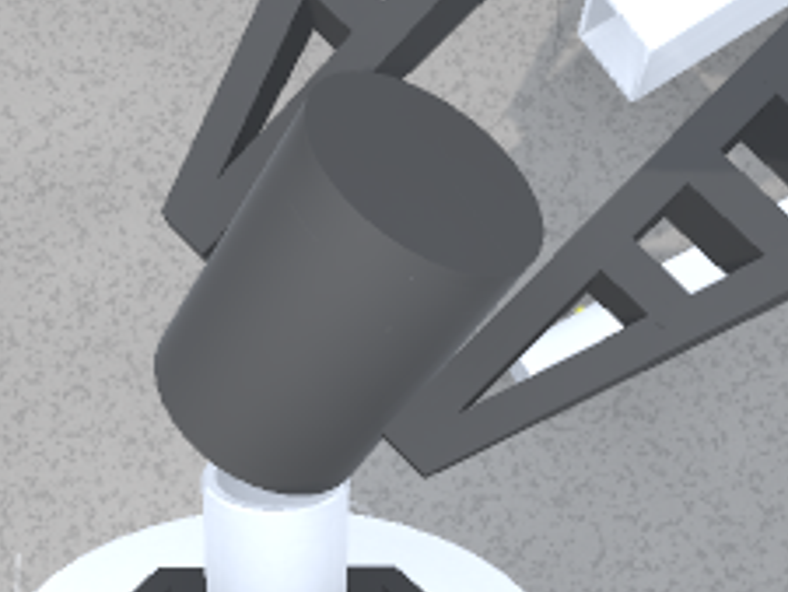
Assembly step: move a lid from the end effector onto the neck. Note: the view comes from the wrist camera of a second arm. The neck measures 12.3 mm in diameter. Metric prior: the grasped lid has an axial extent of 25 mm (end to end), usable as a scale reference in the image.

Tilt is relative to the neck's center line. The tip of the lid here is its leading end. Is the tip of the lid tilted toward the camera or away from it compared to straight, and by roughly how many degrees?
Away from the camera, 20°

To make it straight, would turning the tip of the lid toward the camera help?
Yes

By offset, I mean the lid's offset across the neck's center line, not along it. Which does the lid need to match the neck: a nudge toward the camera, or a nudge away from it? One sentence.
It needs a nudge away from the camera.

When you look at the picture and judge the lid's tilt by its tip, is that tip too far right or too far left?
The tip is too far left.

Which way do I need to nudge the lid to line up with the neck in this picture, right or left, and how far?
Right, 1 mm

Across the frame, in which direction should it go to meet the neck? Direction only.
right
